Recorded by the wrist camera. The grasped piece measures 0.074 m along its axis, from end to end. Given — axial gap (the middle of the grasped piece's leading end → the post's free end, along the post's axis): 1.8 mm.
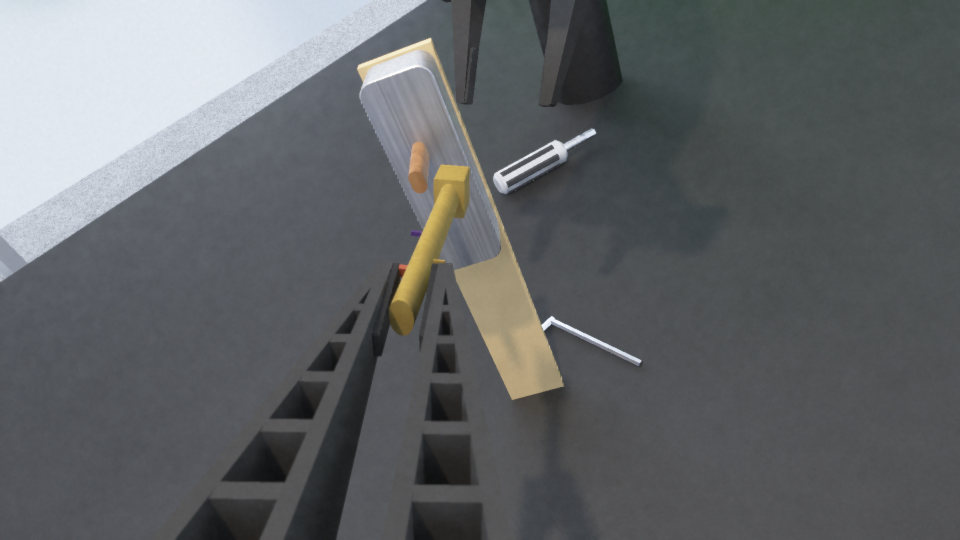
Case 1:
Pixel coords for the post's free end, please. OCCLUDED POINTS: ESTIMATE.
(417, 182)
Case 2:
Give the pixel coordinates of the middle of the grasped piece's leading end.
(455, 183)
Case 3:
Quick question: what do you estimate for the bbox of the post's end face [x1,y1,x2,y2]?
[408, 171, 427, 193]
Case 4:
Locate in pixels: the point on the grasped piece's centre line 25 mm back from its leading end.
(440, 219)
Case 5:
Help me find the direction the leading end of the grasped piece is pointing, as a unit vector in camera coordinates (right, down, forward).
[0.14, -0.56, 0.82]
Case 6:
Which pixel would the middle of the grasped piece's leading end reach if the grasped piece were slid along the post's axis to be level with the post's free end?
(455, 181)
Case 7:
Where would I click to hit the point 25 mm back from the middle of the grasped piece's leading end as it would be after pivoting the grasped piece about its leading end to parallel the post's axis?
(455, 221)
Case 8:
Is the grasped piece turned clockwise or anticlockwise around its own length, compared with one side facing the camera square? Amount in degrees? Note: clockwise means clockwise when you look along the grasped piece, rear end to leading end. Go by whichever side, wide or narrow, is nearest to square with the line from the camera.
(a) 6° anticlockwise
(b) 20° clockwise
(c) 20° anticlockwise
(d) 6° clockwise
c
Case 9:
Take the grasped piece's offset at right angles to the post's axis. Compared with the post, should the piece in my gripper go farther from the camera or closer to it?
It should go farther from the camera.
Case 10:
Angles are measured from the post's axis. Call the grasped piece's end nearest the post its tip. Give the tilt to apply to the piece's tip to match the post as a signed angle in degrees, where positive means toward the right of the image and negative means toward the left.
-10°
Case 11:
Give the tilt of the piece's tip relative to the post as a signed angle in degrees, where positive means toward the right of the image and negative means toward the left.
+10°
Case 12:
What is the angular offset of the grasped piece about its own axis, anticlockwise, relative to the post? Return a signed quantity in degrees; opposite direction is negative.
-20
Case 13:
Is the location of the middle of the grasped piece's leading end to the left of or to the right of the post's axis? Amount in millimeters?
12.8 mm right
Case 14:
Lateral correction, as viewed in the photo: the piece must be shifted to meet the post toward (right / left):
Left
